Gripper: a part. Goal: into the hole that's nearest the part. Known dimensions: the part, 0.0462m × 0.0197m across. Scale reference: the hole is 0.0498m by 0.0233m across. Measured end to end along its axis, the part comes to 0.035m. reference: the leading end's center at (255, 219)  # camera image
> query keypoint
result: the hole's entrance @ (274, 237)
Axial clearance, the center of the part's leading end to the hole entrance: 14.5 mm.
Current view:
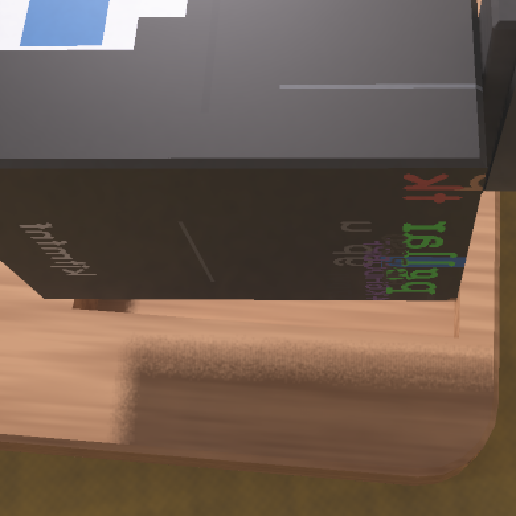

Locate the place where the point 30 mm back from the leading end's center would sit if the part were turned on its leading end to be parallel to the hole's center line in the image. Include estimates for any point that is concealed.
(215, 91)
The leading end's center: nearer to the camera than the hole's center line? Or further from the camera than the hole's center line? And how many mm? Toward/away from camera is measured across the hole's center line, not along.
nearer, 2.9 mm
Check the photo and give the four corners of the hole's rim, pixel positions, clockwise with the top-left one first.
(109, 147), (463, 171), (459, 338), (72, 308)
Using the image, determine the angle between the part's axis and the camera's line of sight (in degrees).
24°
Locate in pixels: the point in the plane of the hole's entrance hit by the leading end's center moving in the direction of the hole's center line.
(267, 260)
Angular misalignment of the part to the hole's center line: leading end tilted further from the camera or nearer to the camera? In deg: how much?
nearer, 1°
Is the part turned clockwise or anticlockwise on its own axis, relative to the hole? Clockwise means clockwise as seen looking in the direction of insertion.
anticlockwise
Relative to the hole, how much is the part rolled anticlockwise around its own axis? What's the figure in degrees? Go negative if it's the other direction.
4
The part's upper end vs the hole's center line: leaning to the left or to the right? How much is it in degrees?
left, 1°
